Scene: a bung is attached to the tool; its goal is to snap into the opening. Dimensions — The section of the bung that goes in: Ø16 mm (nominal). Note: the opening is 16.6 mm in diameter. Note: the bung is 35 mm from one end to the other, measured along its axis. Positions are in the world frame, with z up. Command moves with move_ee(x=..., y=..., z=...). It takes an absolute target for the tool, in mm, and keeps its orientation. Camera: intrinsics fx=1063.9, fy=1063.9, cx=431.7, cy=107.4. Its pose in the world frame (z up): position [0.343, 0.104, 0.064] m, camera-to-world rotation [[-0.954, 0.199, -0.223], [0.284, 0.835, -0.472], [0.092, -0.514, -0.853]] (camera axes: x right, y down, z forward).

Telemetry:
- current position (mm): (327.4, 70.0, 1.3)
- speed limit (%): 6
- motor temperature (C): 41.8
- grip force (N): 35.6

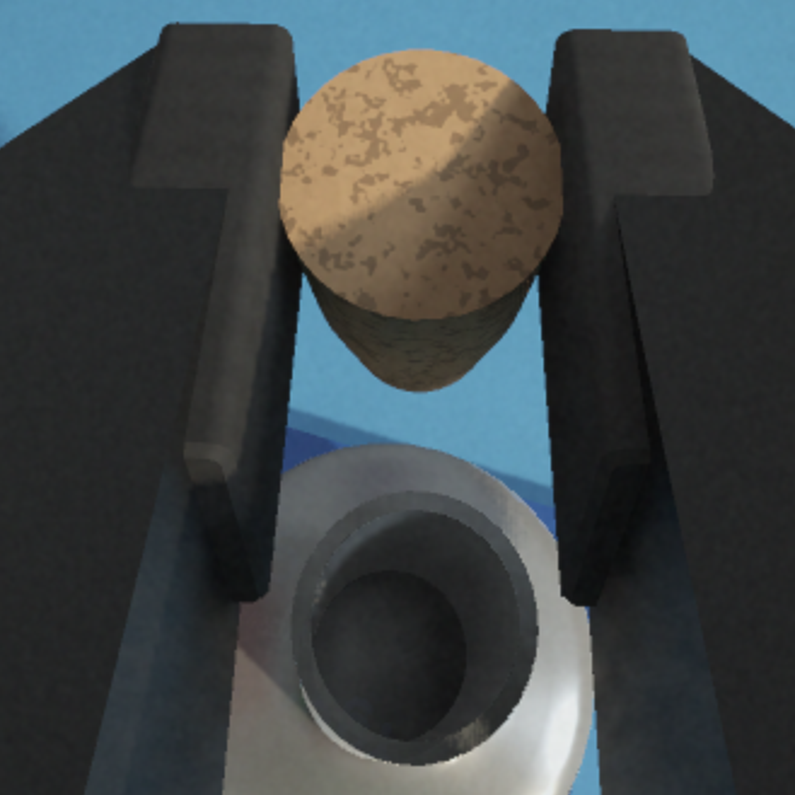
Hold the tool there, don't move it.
move_ee(x=327.4, y=70.0, z=1.3)

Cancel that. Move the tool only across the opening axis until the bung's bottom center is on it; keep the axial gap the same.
move_ee(x=334.0, y=92.6, z=1.3)
